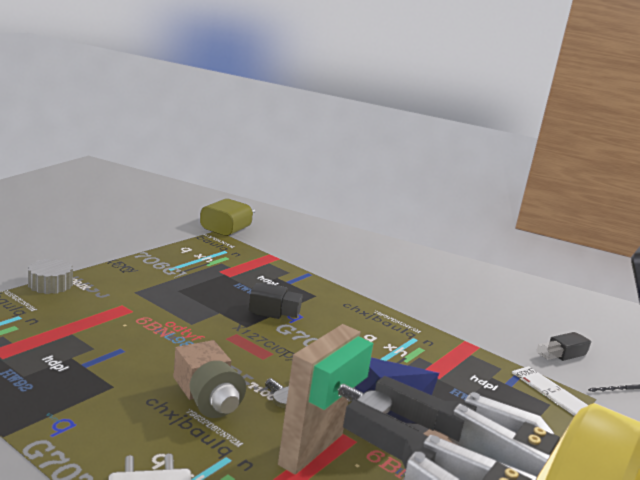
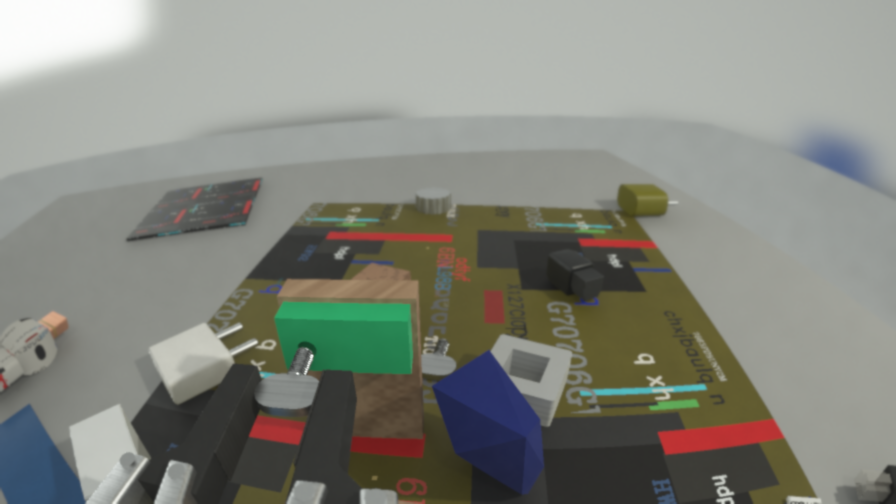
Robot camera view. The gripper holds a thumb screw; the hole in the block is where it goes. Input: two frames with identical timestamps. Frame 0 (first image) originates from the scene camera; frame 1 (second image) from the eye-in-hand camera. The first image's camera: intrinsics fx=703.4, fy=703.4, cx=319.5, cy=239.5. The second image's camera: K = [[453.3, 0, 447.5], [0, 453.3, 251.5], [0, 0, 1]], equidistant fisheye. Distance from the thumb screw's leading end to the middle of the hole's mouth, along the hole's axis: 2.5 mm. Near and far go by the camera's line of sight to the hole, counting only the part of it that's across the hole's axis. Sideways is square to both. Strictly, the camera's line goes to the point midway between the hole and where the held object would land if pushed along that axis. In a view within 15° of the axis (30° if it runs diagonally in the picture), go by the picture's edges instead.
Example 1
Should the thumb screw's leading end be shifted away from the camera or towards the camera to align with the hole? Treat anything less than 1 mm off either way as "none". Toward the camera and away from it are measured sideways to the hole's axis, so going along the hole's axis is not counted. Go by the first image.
none

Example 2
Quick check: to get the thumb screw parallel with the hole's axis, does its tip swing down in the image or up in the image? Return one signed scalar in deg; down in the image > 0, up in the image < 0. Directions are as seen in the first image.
0
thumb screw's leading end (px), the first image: [340, 389]
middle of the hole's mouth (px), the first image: [336, 387]
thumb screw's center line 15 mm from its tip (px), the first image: [366, 401]
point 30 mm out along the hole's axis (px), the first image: [389, 412]
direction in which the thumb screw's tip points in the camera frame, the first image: [-0.82, -0.31, 0.48]
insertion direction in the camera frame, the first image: [-0.82, -0.31, 0.48]
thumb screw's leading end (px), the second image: [305, 354]
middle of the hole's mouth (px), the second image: [306, 349]
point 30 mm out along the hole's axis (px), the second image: [280, 416]
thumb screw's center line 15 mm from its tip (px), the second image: [292, 386]
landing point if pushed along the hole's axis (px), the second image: [306, 349]
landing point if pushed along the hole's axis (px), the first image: [336, 387]
